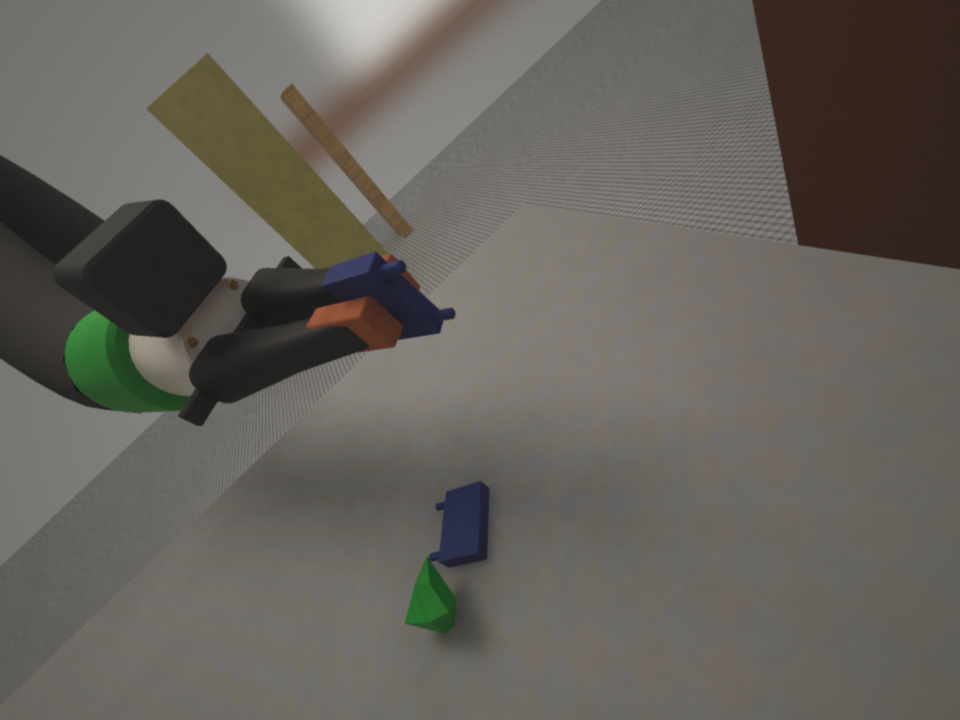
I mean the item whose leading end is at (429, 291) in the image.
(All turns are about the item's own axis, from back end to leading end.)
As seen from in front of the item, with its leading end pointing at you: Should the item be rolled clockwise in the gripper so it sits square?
Yes
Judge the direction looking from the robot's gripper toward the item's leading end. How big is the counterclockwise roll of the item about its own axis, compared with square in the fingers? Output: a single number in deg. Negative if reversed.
-6
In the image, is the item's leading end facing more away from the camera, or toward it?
Toward
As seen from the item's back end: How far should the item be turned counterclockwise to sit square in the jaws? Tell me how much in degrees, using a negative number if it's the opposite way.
6
